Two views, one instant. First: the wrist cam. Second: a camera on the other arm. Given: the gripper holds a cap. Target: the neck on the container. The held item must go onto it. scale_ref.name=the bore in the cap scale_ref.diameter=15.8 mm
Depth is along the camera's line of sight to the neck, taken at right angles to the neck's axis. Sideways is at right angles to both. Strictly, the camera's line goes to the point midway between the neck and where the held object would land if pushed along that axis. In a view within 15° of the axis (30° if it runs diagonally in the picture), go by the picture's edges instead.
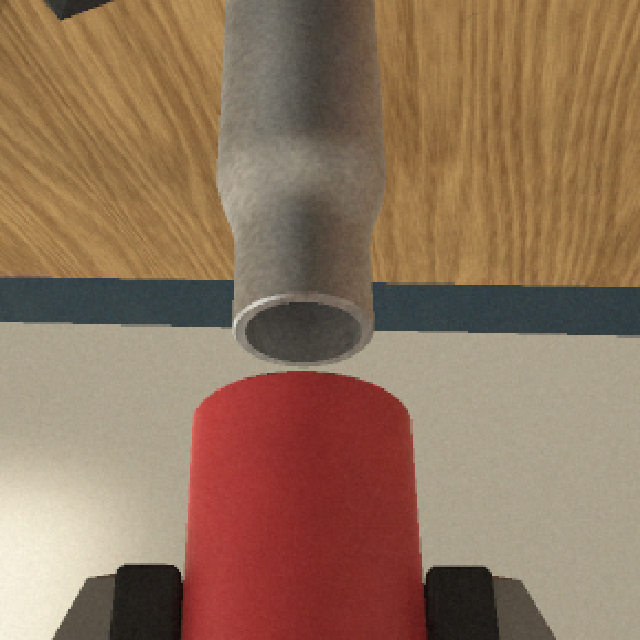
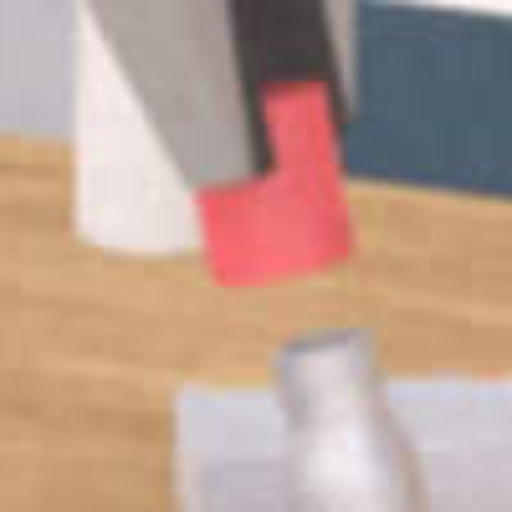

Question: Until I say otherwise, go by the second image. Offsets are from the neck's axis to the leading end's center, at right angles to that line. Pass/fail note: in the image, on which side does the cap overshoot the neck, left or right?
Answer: Left

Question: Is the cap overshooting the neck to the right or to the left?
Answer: left

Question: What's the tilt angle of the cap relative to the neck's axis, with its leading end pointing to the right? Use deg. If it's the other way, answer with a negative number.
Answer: 0

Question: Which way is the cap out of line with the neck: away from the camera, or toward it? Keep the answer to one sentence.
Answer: It is out of line away from the camera.

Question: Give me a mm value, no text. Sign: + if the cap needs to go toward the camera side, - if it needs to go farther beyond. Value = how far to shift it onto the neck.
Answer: 1.1

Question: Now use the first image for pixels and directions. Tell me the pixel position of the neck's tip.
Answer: (303, 333)

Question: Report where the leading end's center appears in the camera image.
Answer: (301, 423)

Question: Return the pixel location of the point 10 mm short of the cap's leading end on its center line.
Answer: (302, 532)

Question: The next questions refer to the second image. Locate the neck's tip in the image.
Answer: (321, 341)

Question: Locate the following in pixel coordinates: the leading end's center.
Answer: (284, 266)

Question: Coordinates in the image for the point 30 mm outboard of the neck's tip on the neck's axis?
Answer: (274, 124)

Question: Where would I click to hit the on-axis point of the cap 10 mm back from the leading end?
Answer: (269, 194)

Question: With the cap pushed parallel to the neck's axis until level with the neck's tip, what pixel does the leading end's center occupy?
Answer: (302, 344)

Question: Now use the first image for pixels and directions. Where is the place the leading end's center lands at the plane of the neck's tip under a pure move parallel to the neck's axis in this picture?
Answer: (300, 318)
